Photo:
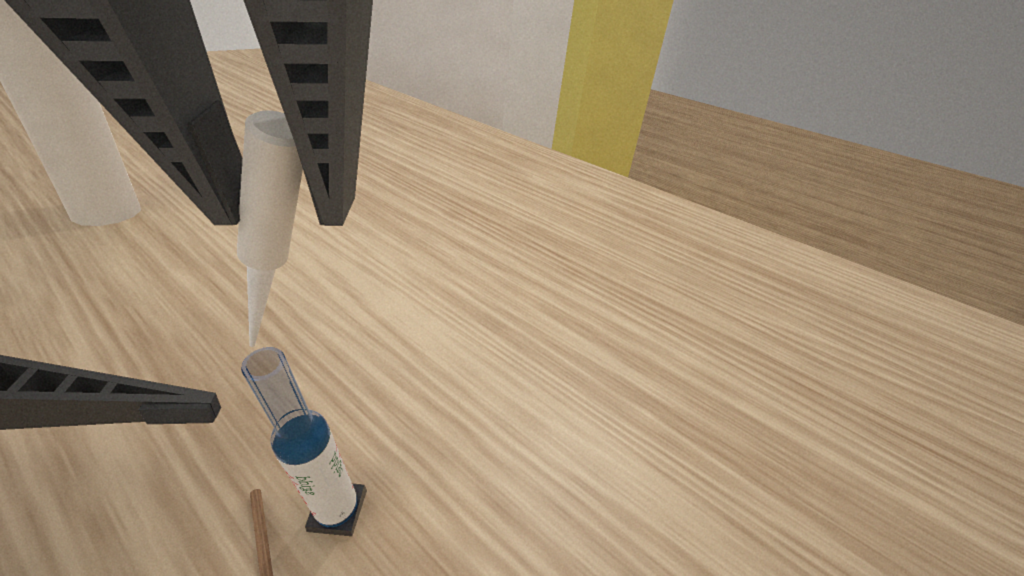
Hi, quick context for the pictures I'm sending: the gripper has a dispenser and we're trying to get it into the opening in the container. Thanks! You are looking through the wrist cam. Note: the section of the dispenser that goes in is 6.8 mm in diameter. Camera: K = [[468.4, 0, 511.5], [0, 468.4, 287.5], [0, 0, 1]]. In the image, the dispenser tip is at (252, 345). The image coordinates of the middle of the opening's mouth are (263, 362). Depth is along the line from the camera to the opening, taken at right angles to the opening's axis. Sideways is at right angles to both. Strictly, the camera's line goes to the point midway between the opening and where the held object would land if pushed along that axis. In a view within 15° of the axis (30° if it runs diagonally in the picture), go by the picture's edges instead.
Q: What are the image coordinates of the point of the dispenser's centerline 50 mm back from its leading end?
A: (267, 216)
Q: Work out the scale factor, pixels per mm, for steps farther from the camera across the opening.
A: 2.5
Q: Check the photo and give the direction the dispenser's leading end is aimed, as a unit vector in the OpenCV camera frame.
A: [-0.42, 0.64, 0.64]
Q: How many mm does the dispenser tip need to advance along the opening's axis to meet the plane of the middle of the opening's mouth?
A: 9.8 mm
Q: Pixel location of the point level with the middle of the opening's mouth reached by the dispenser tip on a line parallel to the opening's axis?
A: (262, 364)
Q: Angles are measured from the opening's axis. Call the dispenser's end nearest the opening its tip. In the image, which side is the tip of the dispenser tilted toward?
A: Left
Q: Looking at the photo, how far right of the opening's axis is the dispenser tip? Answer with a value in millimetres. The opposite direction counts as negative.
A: -0.4
